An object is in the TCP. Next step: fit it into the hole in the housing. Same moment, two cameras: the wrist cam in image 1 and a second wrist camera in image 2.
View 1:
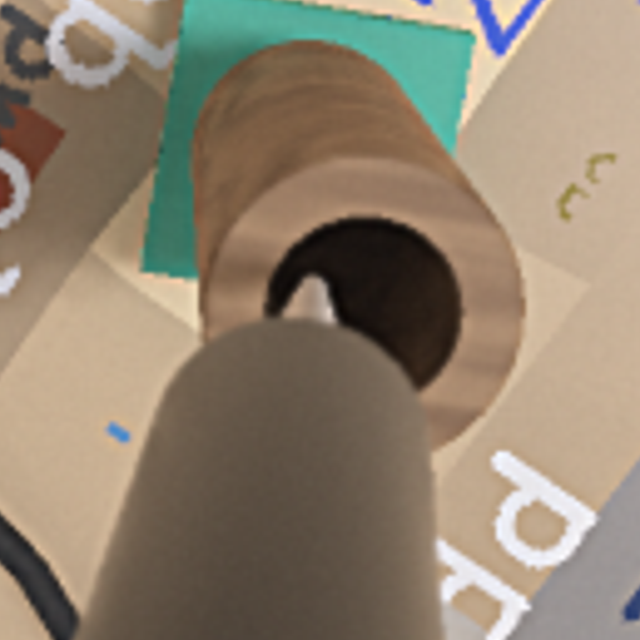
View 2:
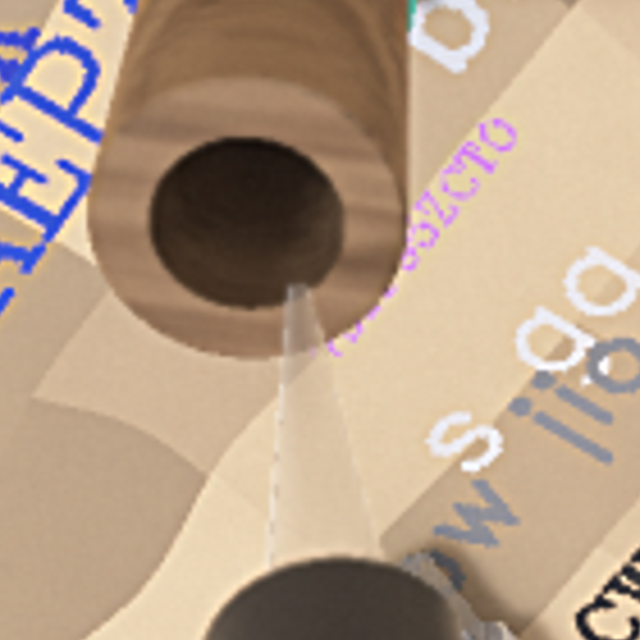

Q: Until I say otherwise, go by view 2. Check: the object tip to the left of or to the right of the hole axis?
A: Right

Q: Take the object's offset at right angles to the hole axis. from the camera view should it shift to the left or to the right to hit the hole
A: to the left

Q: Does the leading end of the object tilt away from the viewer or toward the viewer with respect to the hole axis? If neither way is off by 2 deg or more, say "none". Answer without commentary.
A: none

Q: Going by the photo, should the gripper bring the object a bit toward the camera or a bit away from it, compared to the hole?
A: A bit toward the camera, 2.5 mm.

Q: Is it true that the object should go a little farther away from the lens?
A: No

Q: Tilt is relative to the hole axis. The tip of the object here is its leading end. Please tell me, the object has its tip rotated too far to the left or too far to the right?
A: Too far to the left.

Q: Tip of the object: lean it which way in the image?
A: Right
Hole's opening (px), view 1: (363, 314)
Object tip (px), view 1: (313, 287)
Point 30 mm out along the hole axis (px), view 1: (402, 424)
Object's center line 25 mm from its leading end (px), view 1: (300, 376)
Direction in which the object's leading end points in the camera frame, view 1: [0.07, -0.24, 0.97]
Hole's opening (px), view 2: (247, 225)
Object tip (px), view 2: (299, 293)
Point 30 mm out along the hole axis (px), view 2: (217, 458)
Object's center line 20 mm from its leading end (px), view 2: (313, 449)
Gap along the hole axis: 4.8 mm
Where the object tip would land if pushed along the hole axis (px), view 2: (301, 260)
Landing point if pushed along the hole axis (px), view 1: (309, 273)

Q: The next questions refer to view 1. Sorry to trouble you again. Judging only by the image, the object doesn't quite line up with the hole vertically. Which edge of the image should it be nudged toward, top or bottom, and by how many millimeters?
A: Bottom, 3.0 mm

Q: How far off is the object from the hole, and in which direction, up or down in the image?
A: 3.0 mm up
